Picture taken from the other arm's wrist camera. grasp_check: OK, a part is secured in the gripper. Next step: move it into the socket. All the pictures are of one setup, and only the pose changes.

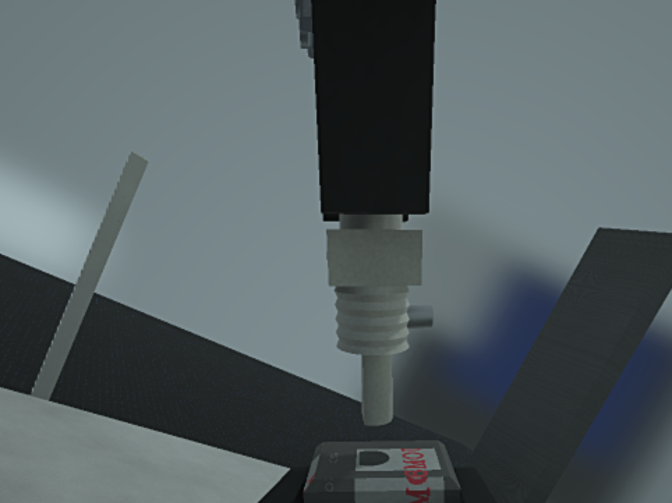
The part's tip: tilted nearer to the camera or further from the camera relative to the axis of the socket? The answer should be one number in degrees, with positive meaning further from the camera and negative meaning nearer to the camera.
0

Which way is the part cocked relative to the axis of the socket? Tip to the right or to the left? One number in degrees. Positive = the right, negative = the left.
0

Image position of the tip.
(373, 419)

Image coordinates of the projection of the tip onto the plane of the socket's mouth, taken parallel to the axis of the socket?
(374, 456)

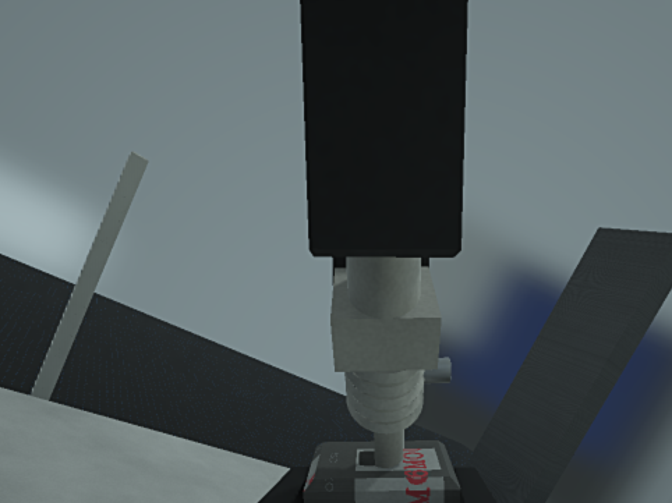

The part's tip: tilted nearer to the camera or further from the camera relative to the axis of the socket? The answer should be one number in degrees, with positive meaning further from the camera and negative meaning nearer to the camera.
22

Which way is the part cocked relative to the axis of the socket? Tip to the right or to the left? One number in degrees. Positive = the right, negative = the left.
0

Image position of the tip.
(385, 455)

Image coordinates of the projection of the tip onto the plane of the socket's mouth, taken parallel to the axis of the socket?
(385, 461)

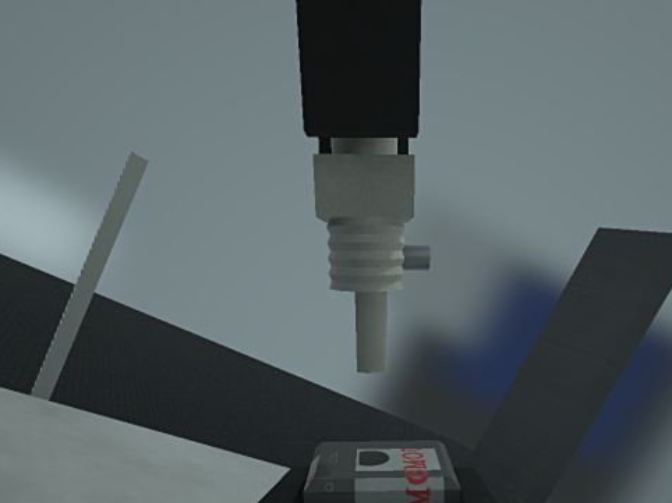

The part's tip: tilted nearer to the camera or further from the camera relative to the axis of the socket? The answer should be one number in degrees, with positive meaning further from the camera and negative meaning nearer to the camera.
0

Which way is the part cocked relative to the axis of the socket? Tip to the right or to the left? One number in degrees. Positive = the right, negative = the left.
0

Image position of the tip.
(368, 368)

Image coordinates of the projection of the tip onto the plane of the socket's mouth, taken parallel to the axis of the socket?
(370, 457)

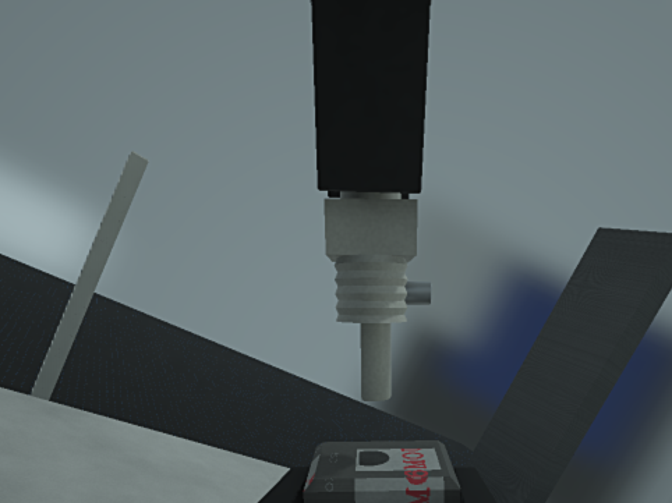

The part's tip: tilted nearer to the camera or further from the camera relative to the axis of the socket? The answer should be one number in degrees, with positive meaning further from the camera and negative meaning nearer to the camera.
-5

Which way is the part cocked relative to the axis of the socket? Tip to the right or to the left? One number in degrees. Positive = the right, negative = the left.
0

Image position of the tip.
(372, 397)

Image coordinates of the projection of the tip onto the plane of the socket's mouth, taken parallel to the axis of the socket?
(373, 454)

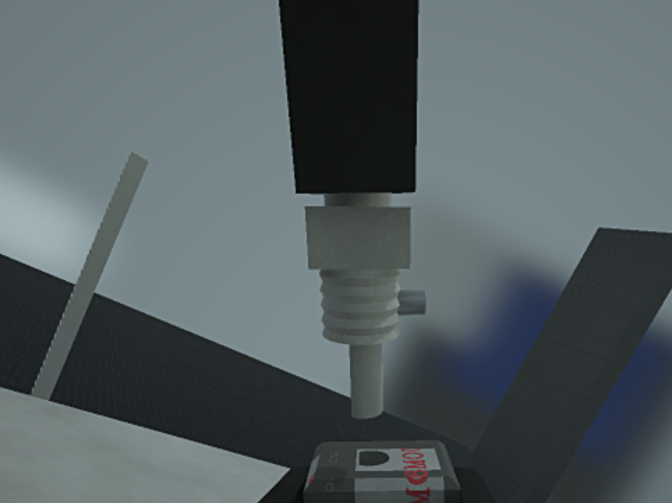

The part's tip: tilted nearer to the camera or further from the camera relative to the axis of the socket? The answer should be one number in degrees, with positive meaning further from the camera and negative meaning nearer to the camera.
2

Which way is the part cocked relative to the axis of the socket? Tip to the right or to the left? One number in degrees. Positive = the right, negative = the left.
0

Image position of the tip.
(363, 411)

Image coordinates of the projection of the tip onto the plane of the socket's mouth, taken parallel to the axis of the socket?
(364, 466)
